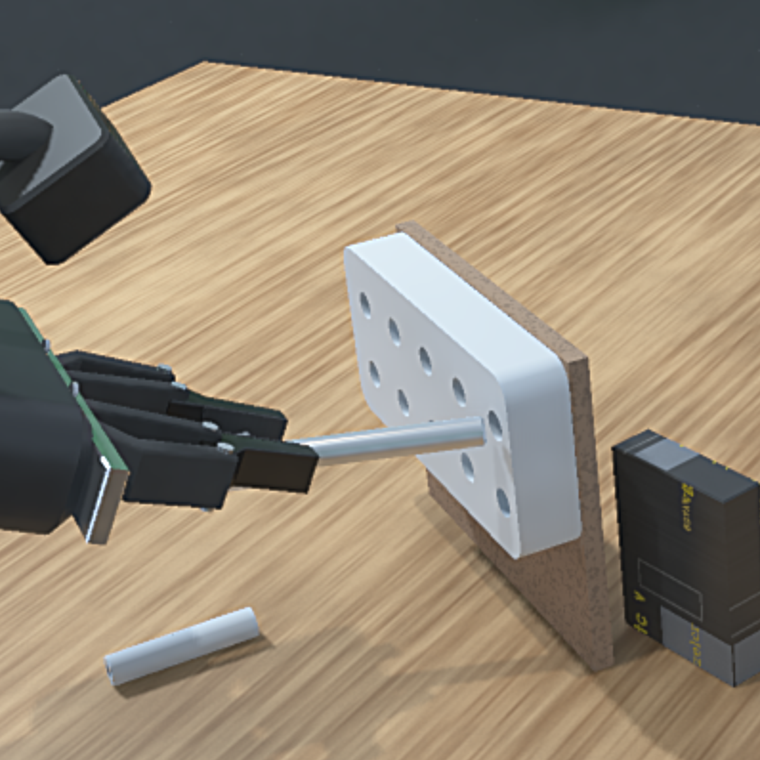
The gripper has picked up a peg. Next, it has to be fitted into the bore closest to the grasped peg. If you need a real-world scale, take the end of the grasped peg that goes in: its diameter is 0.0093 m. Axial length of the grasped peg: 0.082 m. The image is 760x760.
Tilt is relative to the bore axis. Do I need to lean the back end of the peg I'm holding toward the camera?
Yes.
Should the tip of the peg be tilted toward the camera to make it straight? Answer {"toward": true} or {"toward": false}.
{"toward": false}
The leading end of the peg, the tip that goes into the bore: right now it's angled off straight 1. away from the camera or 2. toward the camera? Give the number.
2
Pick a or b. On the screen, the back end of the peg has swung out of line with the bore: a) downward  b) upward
b
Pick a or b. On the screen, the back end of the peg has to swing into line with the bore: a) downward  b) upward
a
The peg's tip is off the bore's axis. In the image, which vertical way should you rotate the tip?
Up
